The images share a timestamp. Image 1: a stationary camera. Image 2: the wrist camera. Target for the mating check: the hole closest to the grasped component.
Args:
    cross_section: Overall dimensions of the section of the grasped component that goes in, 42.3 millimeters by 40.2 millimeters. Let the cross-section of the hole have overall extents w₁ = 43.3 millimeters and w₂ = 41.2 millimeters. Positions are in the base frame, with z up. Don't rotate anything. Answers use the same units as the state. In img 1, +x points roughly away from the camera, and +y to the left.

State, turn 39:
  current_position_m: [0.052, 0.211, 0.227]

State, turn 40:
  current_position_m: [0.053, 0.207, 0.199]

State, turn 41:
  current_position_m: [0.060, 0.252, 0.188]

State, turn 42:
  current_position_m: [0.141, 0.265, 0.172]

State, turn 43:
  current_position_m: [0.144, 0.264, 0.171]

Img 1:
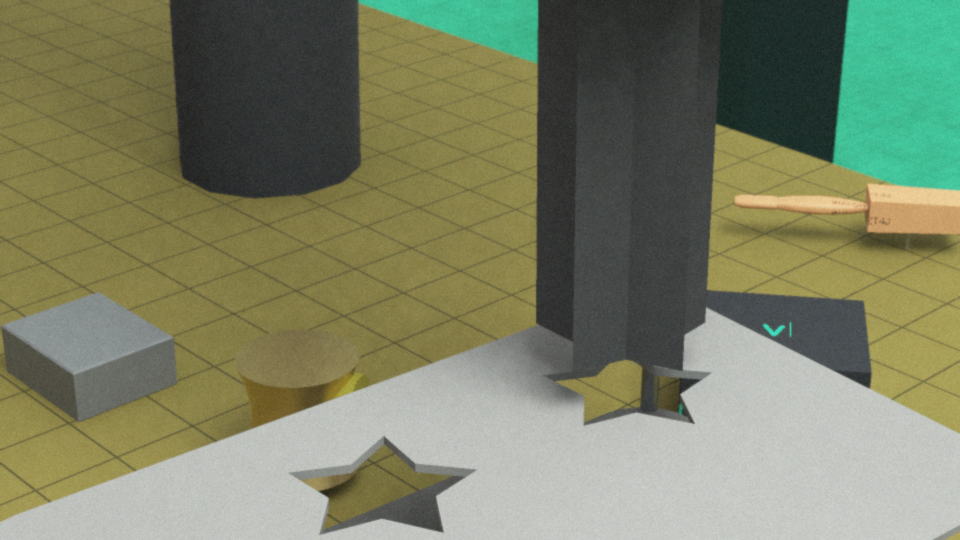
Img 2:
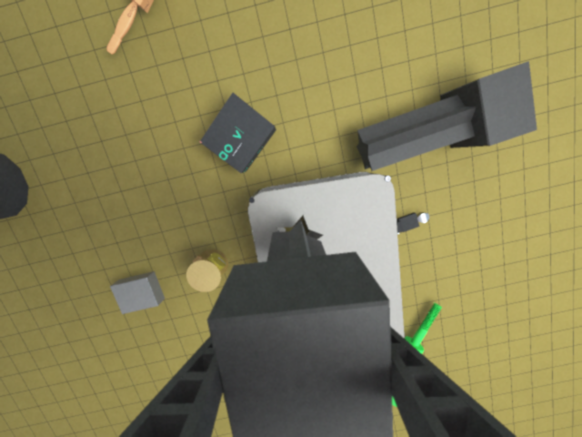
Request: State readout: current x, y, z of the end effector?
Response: [0.144, 0.264, 0.171]
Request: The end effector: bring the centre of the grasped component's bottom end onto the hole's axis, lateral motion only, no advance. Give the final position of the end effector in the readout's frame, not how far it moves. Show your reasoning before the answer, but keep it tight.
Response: Now at [0.144, 0.264, 0.171]
Move by [-0.002, -0.003, 0.000]
x: 0.144 - 0.002 = 0.142
y: 0.264 - 0.003 = 0.261
z: 0.171 + 0.000 = 0.171
=> [0.142, 0.261, 0.171]
